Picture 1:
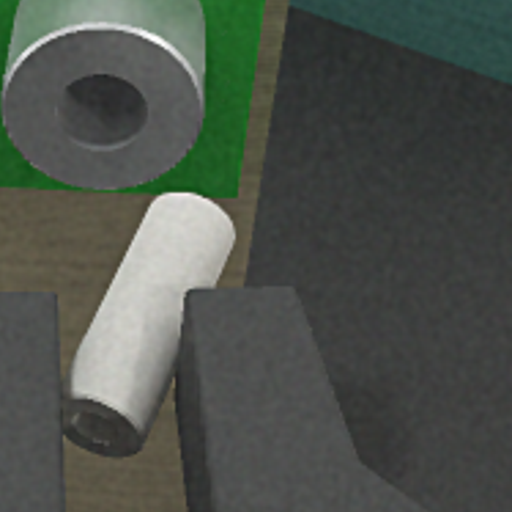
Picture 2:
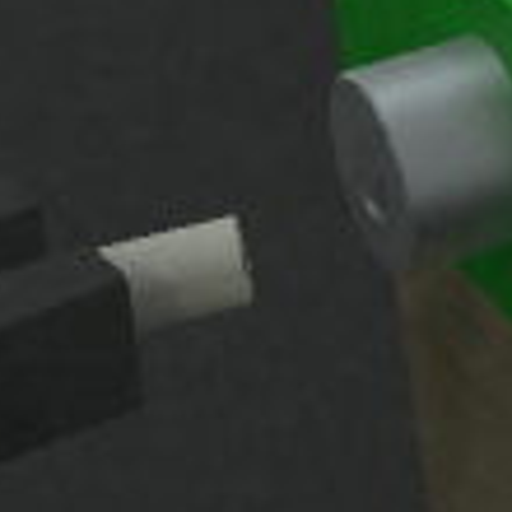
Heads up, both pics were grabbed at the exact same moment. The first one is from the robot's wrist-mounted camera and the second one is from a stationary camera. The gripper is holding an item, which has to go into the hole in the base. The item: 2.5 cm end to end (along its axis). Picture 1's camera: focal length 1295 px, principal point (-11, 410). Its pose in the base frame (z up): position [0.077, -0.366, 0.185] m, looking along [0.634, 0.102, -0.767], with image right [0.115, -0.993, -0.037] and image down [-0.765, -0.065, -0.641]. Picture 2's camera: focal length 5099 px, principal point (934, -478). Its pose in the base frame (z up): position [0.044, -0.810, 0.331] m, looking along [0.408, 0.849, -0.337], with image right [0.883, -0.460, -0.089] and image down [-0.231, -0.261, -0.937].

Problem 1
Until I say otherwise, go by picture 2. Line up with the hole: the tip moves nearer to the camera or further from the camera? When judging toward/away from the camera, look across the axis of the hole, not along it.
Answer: Further

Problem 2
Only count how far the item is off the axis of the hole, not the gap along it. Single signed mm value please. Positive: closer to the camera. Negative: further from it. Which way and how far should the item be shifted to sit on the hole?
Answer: -8.6

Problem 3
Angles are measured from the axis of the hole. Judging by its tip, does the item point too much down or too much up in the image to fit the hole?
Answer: down

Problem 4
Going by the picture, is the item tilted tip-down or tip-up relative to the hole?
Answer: tip-down

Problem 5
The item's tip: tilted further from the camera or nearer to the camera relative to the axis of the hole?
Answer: Nearer
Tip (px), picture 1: (190, 226)
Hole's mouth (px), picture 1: (101, 113)
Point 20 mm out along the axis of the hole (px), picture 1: (88, 243)
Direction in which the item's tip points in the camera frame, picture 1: [0.41, -0.76, 0.50]
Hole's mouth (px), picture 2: (368, 175)
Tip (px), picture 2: (244, 259)
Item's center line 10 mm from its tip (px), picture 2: (144, 283)
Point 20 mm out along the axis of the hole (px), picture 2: (183, 231)
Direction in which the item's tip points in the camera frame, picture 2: [0.97, -0.23, 0.10]
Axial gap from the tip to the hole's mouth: 17.0 mm
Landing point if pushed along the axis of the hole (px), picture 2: (404, 209)
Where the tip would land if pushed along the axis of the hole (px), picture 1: (193, 116)
